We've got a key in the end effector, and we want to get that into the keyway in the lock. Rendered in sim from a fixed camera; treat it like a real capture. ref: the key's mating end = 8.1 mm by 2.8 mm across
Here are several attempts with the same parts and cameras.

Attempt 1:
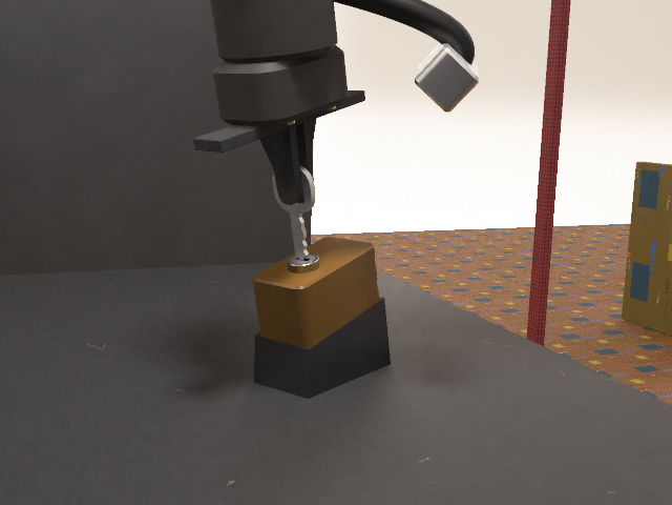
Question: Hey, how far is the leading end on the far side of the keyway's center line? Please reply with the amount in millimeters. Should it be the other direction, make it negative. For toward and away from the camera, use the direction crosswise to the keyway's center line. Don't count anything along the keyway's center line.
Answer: 0
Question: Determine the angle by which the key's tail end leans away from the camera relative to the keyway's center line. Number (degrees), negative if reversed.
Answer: 0
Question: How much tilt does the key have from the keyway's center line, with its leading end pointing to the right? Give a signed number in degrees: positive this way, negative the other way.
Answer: 0
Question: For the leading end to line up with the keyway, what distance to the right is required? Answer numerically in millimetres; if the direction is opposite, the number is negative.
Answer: 0
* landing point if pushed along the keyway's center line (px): (302, 259)

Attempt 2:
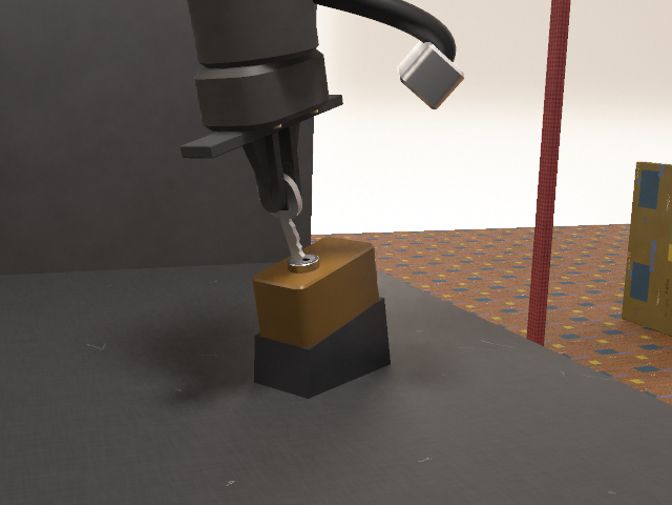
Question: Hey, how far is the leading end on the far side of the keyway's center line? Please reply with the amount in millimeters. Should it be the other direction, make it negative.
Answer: -2
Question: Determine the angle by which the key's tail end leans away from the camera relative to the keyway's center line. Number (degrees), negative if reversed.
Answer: -7
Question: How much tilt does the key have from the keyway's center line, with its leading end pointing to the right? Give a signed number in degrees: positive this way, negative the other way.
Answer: +9
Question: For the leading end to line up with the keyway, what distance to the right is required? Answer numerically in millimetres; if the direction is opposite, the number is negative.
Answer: +2
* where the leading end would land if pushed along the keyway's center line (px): (300, 260)

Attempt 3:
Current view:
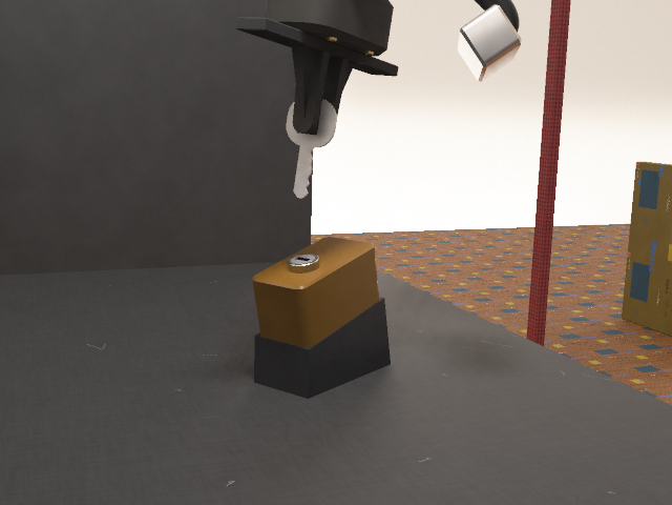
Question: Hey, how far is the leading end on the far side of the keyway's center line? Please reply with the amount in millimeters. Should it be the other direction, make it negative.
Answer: -3
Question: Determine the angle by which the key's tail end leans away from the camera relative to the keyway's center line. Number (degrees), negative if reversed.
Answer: +14
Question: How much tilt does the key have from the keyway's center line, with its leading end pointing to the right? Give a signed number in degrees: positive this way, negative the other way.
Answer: -16
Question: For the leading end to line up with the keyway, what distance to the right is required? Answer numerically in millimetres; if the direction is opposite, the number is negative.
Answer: -3
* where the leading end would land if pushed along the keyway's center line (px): (308, 260)

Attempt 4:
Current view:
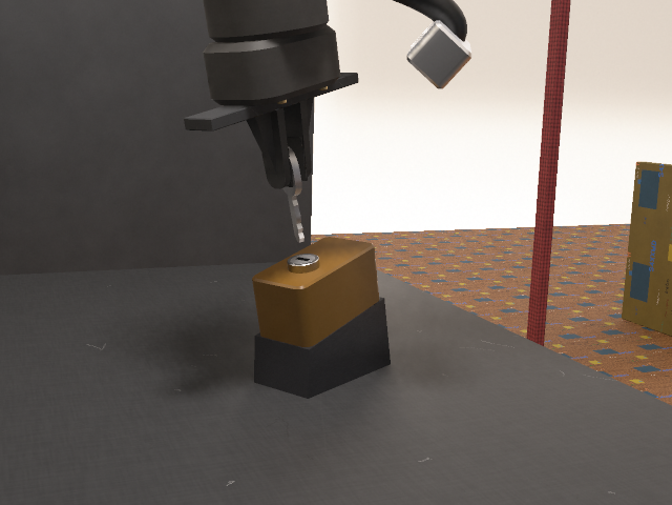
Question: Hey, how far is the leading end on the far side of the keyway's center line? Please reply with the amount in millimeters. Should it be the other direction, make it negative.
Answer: 0
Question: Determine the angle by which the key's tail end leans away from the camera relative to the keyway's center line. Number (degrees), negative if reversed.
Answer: 0
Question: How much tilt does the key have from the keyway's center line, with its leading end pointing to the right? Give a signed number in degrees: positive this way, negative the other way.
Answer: +3
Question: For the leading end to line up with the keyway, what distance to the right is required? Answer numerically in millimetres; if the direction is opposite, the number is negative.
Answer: 0
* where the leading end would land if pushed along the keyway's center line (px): (302, 259)

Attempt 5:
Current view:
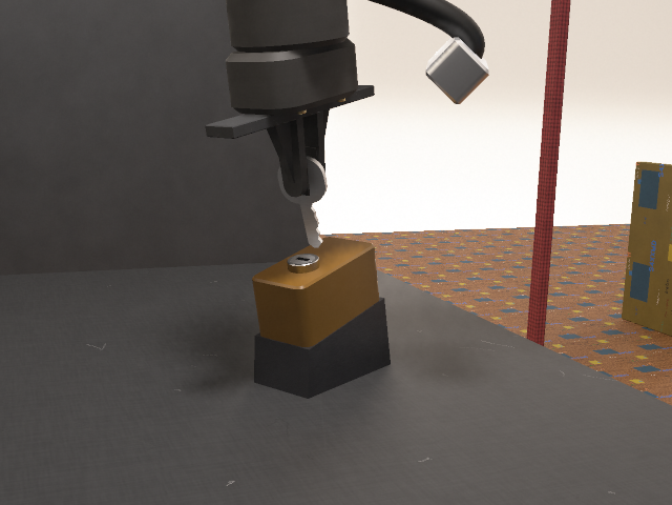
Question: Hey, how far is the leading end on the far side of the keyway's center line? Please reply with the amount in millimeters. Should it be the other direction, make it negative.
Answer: +8
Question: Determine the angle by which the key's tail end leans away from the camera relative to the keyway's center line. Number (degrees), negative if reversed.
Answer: -5
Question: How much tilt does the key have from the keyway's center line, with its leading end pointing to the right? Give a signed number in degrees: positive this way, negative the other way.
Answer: +5
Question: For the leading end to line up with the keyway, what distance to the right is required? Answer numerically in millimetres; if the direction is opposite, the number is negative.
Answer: -9
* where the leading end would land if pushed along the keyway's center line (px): (317, 252)
